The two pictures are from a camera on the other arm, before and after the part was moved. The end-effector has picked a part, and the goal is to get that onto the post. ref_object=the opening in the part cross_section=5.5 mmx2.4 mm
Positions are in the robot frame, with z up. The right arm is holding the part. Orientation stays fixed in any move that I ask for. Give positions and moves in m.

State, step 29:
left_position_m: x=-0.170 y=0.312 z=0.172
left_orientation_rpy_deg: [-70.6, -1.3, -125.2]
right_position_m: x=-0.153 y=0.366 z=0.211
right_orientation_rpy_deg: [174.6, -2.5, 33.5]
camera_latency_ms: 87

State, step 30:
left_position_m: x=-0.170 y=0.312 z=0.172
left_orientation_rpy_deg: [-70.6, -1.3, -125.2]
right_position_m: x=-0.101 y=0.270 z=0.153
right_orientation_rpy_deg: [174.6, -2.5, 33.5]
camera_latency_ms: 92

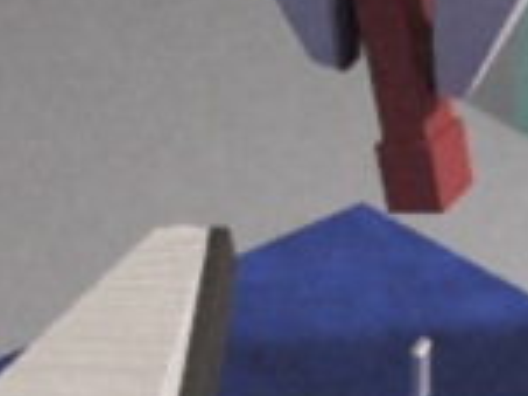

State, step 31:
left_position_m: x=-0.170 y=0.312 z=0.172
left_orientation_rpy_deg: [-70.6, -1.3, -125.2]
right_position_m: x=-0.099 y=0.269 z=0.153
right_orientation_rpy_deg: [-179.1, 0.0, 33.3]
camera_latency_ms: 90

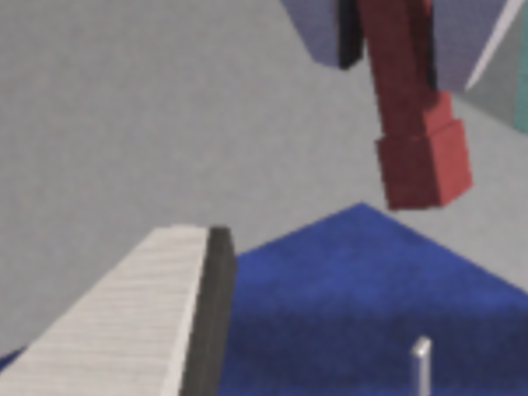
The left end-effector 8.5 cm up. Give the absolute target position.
x=-0.170 y=0.312 z=0.257
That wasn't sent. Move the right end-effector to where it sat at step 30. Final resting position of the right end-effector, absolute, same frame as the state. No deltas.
x=-0.101 y=0.270 z=0.153
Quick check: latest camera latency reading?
90 ms
